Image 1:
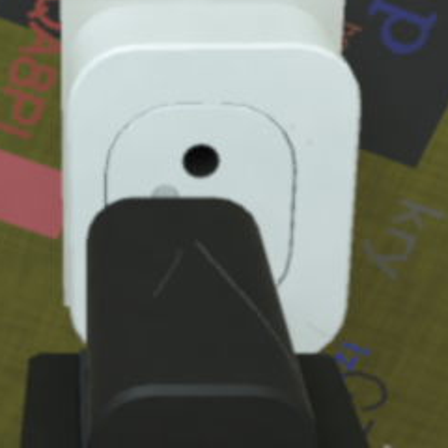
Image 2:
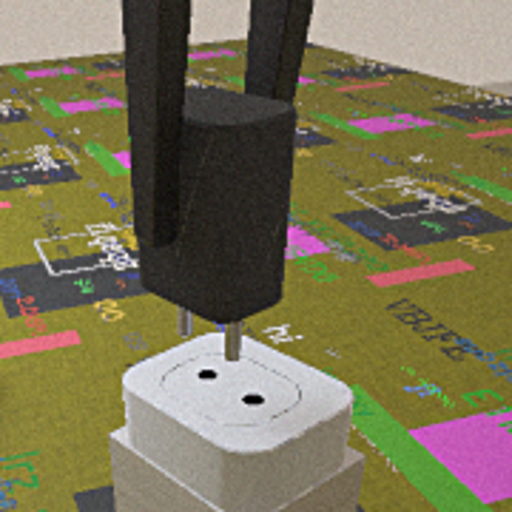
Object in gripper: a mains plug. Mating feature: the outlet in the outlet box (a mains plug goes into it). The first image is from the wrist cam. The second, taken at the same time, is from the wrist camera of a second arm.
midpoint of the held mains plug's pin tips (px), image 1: [163, 250]
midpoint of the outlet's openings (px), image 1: [199, 212]
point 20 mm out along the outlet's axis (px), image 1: [213, 273]
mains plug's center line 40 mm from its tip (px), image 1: [184, 413]
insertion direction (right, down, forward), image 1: [0.00, -0.30, 0.95]
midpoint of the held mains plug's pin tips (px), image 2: [208, 346]
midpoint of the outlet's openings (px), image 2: [229, 387]
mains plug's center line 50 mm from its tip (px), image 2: [210, 152]
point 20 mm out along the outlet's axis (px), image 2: [231, 323]
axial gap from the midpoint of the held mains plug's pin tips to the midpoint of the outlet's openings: 15.3 mm
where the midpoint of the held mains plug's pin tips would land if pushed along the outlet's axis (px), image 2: [207, 394]
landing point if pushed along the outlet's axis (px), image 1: [156, 205]

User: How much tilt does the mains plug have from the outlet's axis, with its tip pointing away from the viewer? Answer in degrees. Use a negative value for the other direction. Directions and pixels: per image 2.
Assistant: +1.1

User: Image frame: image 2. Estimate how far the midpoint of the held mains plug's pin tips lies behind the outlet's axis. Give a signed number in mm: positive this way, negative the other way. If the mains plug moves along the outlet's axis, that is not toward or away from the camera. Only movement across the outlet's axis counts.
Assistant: -4.0

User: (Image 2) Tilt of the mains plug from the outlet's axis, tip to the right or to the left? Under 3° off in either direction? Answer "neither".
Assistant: neither
